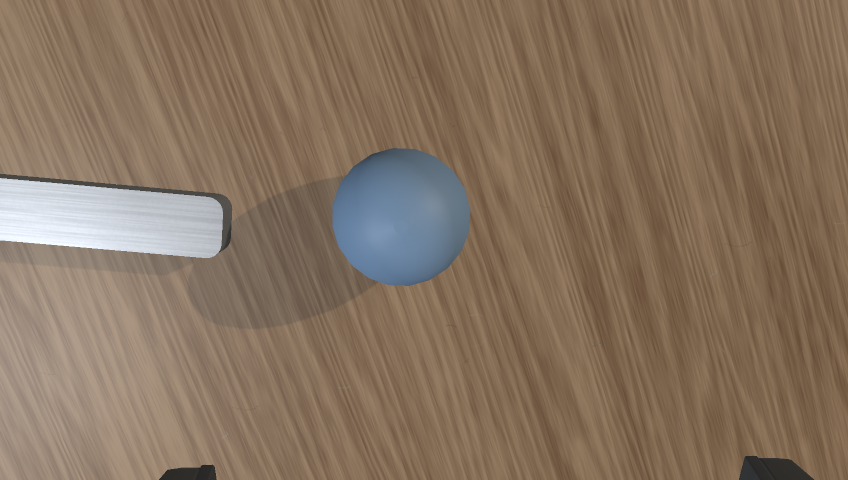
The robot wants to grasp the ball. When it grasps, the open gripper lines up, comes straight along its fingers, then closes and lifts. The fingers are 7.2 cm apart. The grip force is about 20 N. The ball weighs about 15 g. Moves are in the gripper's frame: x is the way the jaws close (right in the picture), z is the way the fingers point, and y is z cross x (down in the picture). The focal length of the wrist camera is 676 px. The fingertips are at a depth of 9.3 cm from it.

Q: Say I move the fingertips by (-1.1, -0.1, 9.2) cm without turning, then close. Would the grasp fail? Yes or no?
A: No

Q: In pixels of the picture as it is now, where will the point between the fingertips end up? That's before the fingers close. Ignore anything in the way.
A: (403, 219)

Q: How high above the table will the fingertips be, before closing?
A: 2.1 cm

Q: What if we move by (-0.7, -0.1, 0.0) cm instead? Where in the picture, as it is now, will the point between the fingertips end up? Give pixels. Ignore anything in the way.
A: (428, 476)

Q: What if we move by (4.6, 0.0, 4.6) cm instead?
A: (683, 308)

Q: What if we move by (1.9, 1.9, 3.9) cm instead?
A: (550, 407)

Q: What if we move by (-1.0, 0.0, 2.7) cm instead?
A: (409, 367)
